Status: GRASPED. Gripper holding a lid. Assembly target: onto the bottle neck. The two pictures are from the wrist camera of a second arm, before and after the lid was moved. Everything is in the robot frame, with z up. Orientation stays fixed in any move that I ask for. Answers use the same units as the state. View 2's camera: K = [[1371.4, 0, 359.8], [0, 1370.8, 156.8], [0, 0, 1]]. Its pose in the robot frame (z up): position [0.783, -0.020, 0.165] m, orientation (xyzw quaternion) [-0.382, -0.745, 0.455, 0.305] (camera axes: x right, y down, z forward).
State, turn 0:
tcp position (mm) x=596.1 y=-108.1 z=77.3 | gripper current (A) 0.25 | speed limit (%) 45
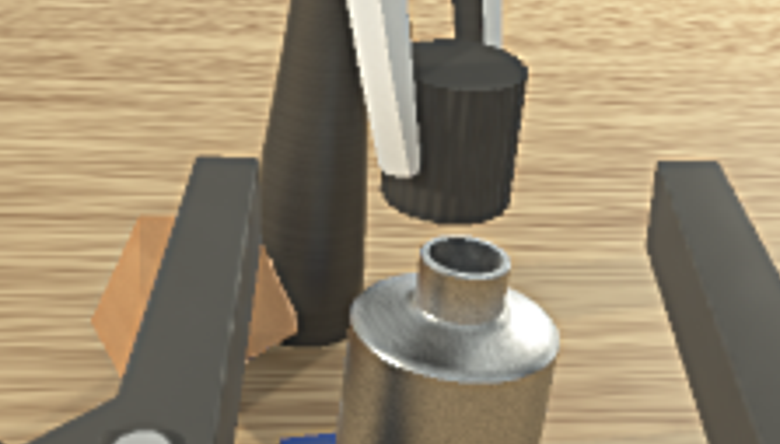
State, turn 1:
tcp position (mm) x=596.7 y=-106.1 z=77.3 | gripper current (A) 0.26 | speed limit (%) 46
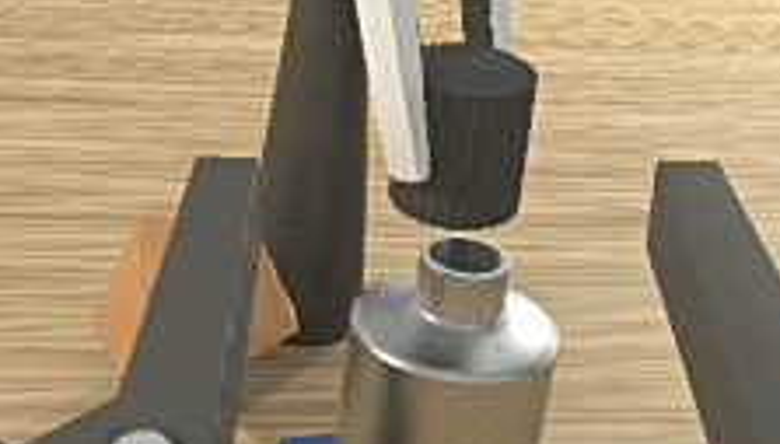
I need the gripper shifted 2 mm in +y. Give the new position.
x=596.7 y=-104.1 z=77.3
